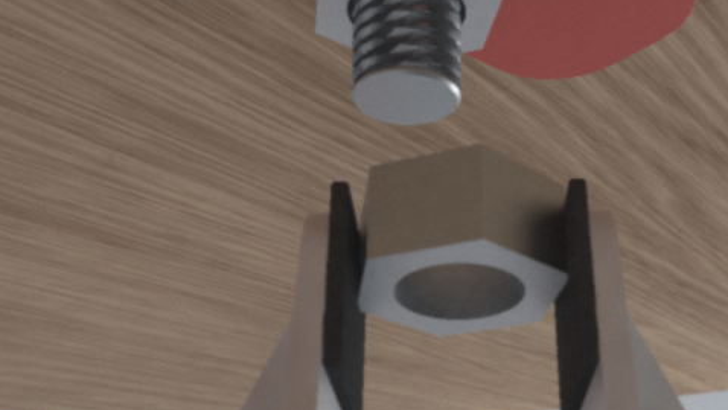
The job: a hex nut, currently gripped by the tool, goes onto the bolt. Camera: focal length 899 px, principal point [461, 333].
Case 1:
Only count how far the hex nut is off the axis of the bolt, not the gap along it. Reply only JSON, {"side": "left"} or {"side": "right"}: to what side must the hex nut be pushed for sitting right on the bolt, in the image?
{"side": "left"}
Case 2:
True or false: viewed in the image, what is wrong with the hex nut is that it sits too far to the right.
True
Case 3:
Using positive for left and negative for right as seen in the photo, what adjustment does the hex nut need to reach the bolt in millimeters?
+5.4 mm
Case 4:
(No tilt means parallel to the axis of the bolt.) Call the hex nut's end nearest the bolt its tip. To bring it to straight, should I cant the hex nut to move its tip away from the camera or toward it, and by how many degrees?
Tip toward the camera, 9°
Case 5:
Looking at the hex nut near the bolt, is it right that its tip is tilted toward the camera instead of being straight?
No
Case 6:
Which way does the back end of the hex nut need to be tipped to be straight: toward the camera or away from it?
The back end needs to be tipped away from the camera.
